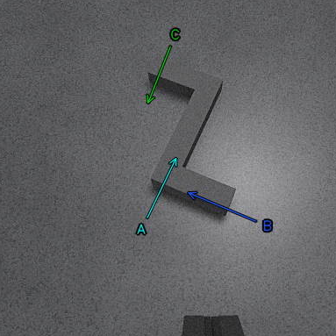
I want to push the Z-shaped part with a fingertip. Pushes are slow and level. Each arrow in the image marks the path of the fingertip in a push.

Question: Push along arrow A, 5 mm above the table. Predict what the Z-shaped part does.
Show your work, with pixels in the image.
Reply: The push goes from [147, 218] to [176, 158].
In the image, it goes mostly up.
The center of mass is at [188, 130].
The push's line passes through the center of mass.
Pushing up, through the center of mass, slides it with almost no turn.
Answer: It slides along with almost no turn.
